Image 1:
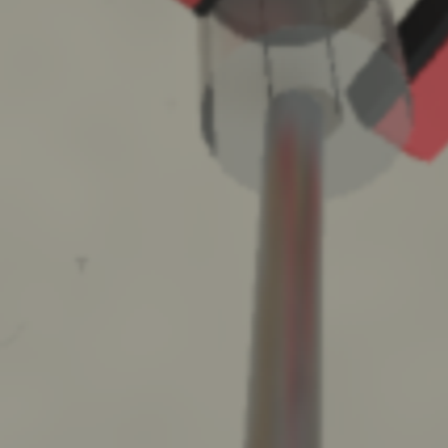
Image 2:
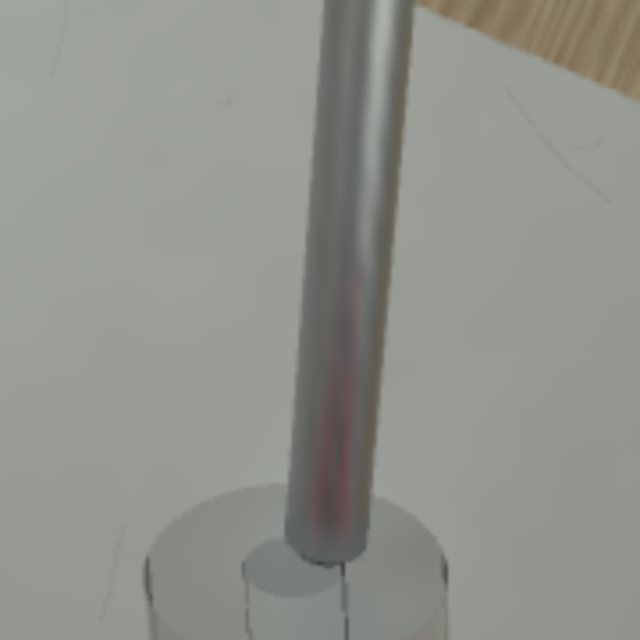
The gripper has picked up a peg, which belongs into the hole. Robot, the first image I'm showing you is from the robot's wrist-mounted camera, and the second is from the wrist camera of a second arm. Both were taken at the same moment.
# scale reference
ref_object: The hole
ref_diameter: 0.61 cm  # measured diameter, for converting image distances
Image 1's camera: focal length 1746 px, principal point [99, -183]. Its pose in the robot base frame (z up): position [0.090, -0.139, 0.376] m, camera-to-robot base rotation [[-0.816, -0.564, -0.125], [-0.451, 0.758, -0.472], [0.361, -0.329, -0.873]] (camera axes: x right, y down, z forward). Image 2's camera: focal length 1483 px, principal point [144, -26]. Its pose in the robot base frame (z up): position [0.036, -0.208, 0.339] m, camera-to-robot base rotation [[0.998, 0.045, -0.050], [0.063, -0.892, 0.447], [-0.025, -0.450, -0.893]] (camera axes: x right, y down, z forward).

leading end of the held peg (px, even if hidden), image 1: [295, 110]
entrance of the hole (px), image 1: [306, 116]
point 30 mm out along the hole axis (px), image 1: [338, 366]
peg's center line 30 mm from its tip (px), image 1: [286, 335]
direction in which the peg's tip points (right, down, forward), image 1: [0.12, -0.36, 0.92]
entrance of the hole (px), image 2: [293, 565]
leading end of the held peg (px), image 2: [324, 548]
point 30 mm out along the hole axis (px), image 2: [265, 94]
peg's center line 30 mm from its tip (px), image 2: [363, 71]
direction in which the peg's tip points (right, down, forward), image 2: [-0.04, 0.97, 0.23]
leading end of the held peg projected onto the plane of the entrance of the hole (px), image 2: [326, 571]
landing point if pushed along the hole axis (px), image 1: [293, 99]

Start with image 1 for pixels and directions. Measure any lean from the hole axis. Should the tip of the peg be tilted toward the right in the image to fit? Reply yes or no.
no

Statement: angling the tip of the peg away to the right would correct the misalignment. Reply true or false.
false

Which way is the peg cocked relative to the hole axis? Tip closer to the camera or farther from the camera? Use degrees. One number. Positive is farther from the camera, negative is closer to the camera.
+5

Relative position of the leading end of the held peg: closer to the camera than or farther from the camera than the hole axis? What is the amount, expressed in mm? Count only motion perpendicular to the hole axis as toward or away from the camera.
closer, 2 mm
